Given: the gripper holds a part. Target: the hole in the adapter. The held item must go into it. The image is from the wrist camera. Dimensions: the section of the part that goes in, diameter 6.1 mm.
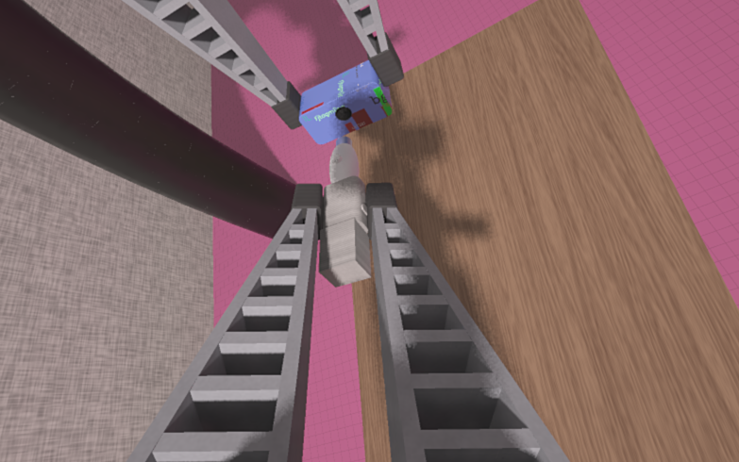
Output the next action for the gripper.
Move the part 5.1 mm towards the camera. Then slide it straight in.
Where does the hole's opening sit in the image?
(343, 113)
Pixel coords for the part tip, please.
(343, 142)
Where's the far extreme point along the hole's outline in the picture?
(343, 120)
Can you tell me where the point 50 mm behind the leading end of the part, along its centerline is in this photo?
(344, 252)
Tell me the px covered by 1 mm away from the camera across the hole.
2.1
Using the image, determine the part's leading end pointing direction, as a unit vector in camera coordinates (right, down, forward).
[-0.01, -0.73, 0.68]
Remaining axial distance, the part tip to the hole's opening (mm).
10.8 mm
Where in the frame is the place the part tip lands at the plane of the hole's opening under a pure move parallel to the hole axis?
(343, 124)
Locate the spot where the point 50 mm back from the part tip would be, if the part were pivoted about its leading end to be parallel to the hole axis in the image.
(345, 252)
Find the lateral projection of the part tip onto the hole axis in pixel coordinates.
(343, 131)
